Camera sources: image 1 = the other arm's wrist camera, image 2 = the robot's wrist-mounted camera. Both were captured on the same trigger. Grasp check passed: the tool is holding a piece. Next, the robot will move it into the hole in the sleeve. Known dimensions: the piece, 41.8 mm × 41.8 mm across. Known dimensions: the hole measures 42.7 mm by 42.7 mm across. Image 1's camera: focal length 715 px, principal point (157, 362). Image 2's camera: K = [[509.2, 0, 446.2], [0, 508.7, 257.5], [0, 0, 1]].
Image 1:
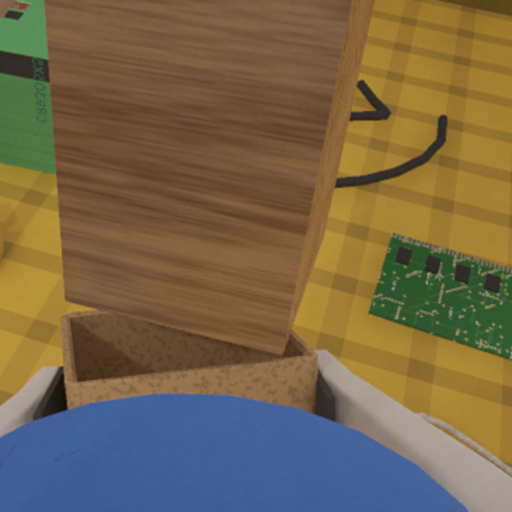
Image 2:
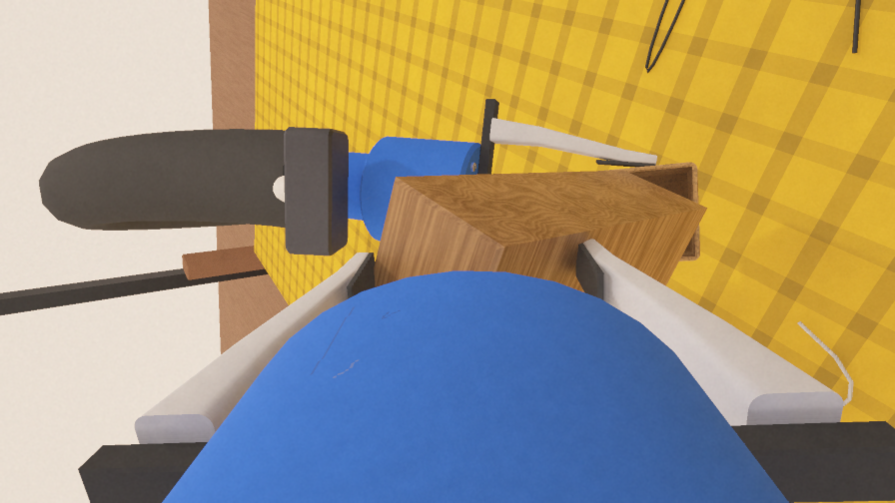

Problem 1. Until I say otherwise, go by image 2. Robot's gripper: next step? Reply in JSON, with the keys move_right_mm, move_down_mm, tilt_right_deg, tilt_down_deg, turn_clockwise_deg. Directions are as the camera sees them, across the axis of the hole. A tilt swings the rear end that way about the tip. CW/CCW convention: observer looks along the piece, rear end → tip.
{"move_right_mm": 0.0, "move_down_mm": -6.5, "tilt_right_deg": 22, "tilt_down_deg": -4, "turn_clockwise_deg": -29}
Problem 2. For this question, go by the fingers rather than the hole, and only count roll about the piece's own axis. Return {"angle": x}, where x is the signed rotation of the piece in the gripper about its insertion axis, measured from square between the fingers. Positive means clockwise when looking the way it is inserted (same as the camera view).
{"angle": 27}
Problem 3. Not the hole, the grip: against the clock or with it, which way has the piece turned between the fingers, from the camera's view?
with
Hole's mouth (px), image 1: (174, 332)
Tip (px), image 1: (202, 271)
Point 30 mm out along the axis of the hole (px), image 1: (165, 185)
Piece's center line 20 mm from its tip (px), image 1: (210, 181)
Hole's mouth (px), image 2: (645, 214)
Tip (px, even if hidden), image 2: (644, 228)
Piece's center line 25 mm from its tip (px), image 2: (620, 234)
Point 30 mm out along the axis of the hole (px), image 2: (643, 215)
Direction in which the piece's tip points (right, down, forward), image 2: [0.70, -0.13, 0.70]
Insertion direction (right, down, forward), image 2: [0.38, -0.09, 0.92]
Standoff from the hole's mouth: 12.4 mm
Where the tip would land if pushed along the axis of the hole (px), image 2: (645, 228)
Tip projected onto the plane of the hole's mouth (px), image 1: (205, 329)
